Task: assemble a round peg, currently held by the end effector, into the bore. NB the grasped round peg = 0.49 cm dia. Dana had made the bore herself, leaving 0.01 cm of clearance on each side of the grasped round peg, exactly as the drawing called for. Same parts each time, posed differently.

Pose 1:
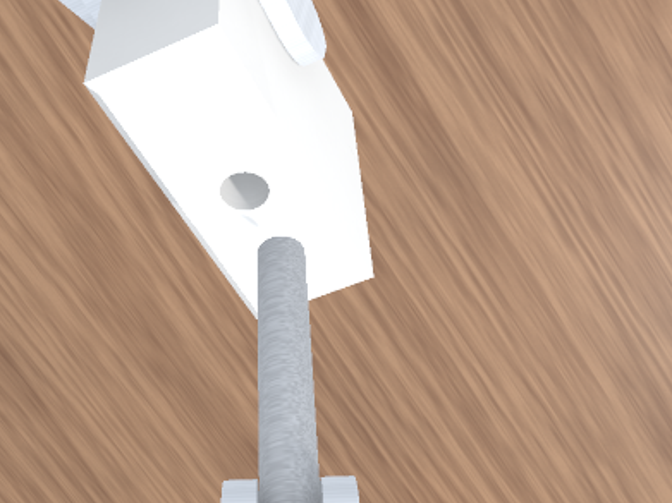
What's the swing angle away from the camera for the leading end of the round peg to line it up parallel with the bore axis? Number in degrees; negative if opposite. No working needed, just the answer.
0
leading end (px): (281, 253)
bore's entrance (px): (244, 191)
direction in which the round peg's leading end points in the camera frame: [-0.02, -0.61, 0.79]

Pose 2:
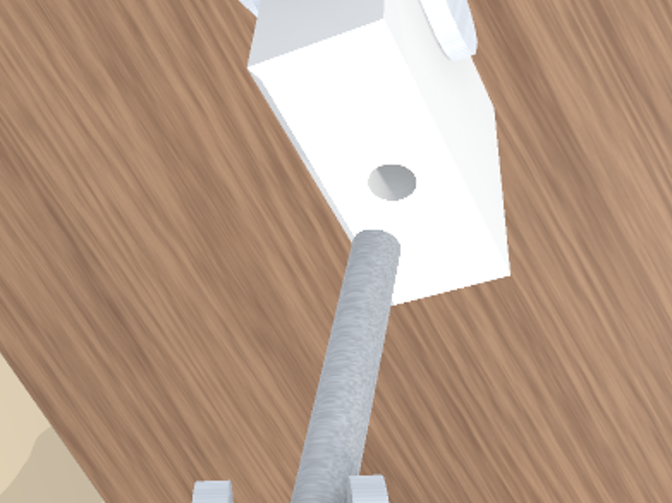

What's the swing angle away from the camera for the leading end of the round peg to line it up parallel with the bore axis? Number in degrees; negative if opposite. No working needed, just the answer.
1
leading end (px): (376, 246)
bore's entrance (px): (392, 182)
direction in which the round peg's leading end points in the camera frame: [0.22, -0.63, 0.74]

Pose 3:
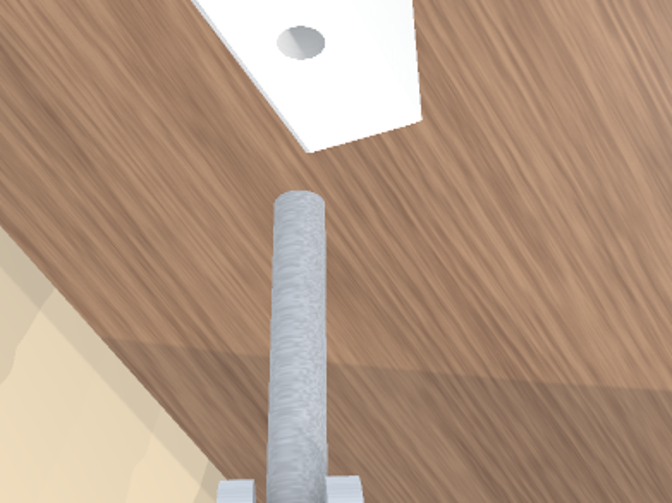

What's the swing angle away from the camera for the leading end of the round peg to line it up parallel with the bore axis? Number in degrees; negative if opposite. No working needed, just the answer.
0
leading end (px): (299, 205)
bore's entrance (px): (300, 43)
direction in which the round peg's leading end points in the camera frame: [0.02, -0.78, 0.62]

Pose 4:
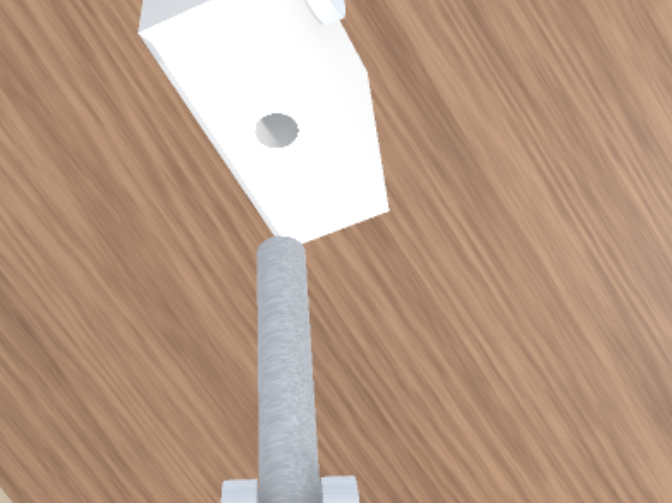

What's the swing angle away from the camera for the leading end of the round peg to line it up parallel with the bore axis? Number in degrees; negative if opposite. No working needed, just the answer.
0
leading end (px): (281, 253)
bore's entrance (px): (276, 130)
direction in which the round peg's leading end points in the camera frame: [-0.02, -0.61, 0.79]

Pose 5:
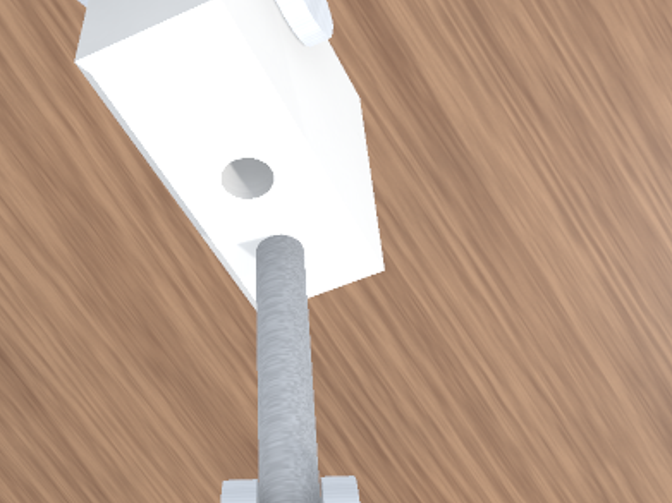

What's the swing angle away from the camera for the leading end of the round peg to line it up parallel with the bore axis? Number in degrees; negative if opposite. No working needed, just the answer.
0
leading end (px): (280, 252)
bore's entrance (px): (247, 178)
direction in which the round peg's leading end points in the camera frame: [-0.02, -0.61, 0.79]

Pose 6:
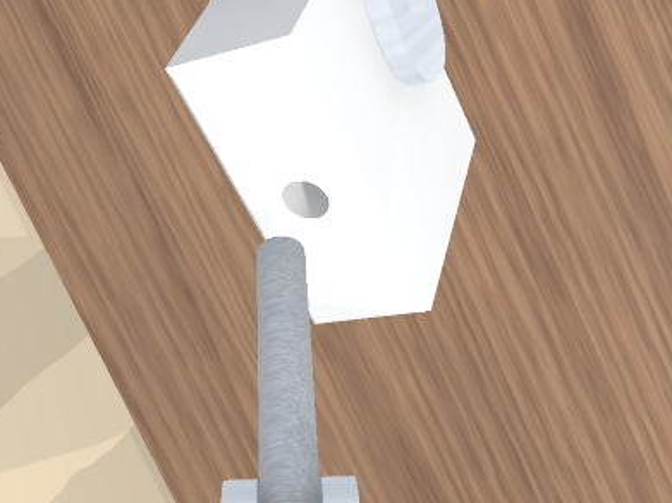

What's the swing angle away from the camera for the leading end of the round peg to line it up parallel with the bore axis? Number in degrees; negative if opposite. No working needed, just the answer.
-7
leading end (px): (281, 253)
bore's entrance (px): (305, 200)
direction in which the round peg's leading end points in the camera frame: [-0.02, -0.61, 0.79]

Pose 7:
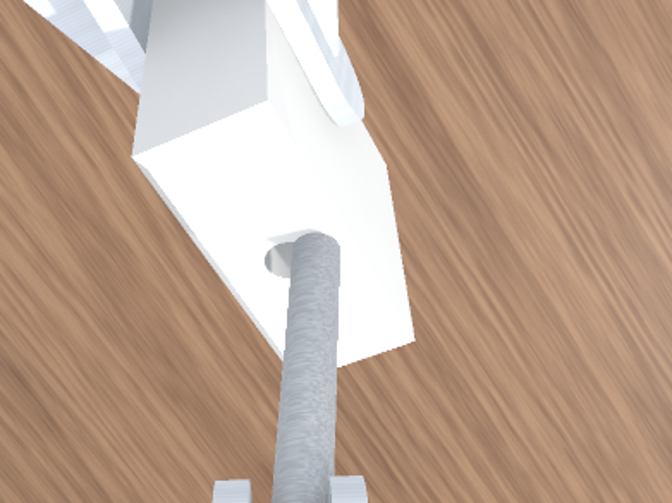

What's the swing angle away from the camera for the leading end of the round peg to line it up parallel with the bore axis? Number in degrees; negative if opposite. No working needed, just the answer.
1
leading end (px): (316, 250)
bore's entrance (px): (289, 260)
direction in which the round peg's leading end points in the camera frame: [0.07, -0.62, 0.78]

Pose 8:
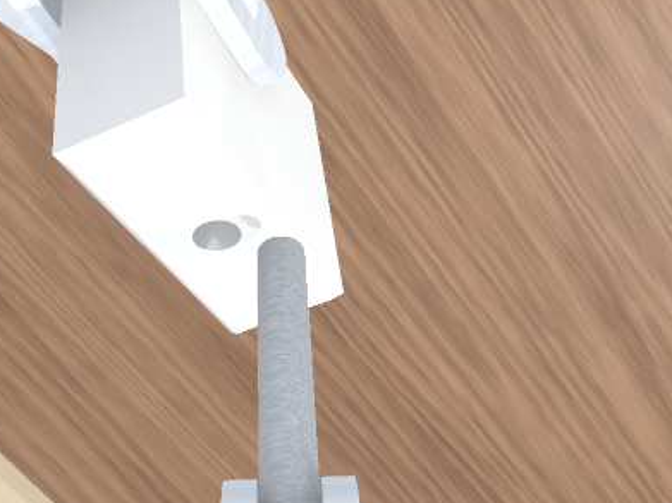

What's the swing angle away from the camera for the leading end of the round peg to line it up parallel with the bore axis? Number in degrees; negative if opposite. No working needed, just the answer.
-9
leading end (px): (281, 253)
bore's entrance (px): (216, 236)
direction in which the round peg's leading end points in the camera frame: [-0.02, -0.61, 0.79]
